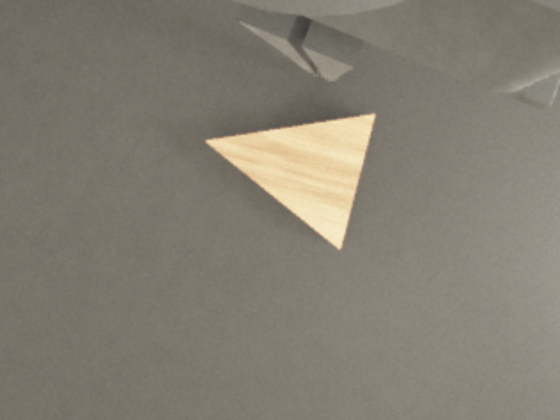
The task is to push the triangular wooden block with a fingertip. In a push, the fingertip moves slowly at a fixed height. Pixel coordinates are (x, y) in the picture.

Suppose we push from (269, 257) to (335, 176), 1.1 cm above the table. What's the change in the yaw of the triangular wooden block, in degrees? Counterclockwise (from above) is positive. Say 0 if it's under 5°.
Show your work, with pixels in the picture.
In the picture, it goes mostly up.
The center of mass is at (307, 168).
The push's line passes right of the center of mass.
Pushing up, right of the center of mass, turns it counterclockwise.
Answer: 35
